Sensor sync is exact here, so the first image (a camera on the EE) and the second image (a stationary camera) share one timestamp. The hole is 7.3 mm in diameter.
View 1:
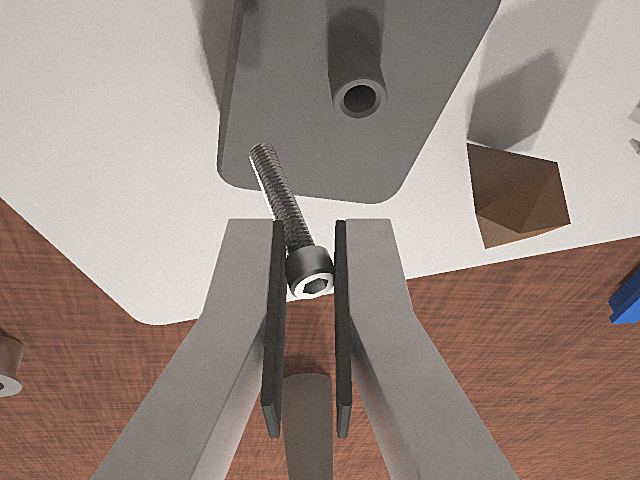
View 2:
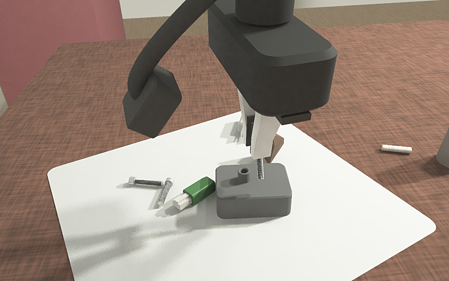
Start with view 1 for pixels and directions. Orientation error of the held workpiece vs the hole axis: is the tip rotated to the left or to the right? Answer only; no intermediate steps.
Left
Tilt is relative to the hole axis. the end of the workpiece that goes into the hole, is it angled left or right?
left
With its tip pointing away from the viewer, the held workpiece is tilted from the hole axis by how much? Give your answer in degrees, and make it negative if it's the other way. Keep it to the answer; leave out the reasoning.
-2
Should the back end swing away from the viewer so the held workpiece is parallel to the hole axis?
No
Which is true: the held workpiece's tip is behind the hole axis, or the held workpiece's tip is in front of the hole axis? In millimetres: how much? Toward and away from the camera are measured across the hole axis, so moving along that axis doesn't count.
7.3 mm behind
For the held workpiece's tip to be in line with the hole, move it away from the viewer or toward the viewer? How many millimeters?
7.3 mm toward
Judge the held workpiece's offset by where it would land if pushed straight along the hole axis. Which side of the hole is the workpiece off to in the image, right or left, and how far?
Left, 23.1 mm
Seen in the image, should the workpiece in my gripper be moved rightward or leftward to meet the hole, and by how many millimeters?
Rightward, 23.1 mm
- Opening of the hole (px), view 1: (360, 101)
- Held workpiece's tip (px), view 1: (261, 152)
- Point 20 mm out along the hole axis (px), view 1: (373, 164)
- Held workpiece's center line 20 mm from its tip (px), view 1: (287, 216)
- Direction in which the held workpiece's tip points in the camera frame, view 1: [-0.33, -0.76, 0.57]
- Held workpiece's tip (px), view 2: (260, 178)
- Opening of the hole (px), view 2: (243, 170)
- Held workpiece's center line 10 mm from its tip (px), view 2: (260, 168)
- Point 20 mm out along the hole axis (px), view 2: (243, 153)
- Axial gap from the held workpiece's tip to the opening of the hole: 4.8 mm
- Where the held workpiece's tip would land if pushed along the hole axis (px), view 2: (260, 182)
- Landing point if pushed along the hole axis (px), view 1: (261, 138)
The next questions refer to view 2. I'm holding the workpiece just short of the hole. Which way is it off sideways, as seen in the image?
Right.
